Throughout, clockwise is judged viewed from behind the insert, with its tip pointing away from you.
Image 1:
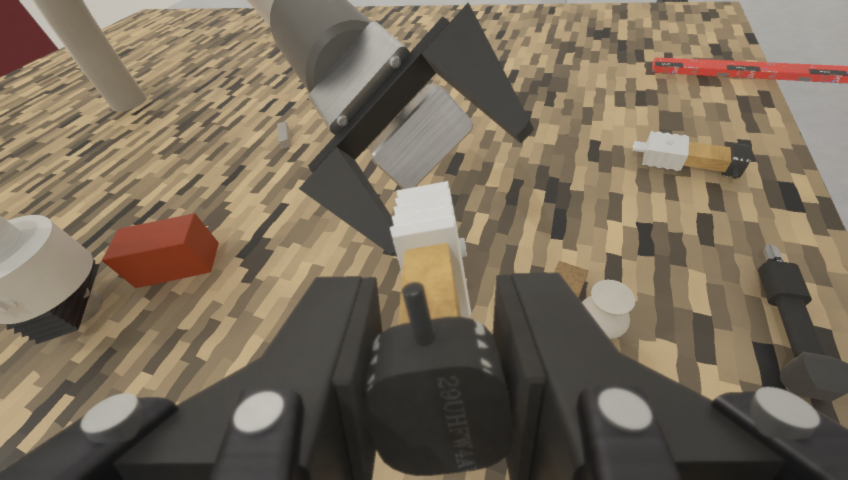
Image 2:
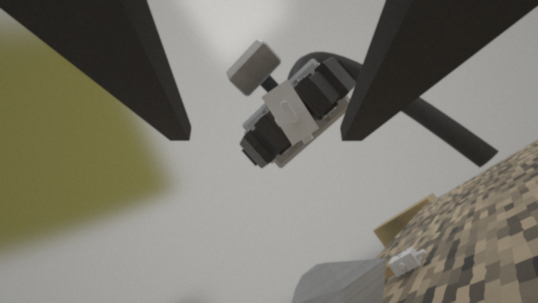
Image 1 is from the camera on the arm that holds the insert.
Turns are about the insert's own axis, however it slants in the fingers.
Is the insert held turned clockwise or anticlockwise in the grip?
anticlockwise
